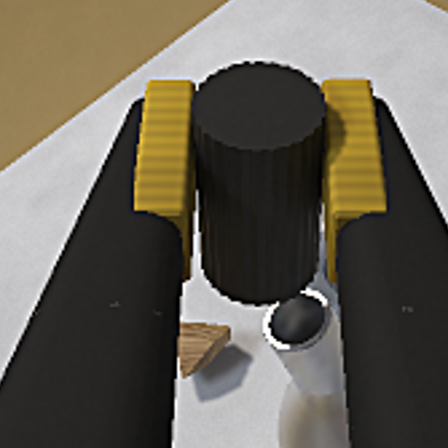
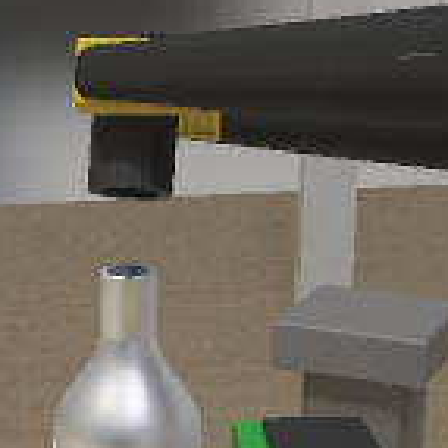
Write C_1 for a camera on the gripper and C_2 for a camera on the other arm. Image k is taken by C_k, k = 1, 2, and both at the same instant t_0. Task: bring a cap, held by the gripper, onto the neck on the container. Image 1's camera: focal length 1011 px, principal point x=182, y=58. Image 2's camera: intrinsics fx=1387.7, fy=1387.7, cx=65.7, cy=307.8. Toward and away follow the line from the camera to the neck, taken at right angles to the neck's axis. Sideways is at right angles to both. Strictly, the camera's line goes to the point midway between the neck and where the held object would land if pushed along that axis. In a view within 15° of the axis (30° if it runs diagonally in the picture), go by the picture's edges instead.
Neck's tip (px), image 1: x=296, y=318
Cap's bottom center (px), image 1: x=259, y=258
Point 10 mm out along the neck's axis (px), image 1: x=271, y=278
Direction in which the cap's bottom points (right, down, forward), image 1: [0.05, 0.77, 0.63]
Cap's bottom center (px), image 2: x=130, y=193
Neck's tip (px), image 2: x=128, y=270
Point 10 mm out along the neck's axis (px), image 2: x=129, y=217
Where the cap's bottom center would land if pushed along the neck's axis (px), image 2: x=129, y=270
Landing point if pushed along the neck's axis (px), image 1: x=297, y=319
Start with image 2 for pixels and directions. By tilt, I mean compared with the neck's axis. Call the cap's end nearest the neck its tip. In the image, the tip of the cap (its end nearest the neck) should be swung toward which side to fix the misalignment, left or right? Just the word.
right
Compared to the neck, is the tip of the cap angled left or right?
Left.
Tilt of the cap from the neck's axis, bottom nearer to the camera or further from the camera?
Nearer
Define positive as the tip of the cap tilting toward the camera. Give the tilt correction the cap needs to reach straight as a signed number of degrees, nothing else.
-21
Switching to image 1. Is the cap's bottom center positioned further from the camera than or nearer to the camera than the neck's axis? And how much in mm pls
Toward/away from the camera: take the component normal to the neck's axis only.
0 mm
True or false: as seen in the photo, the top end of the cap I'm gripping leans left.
False
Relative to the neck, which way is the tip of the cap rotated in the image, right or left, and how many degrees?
Left, 20 degrees
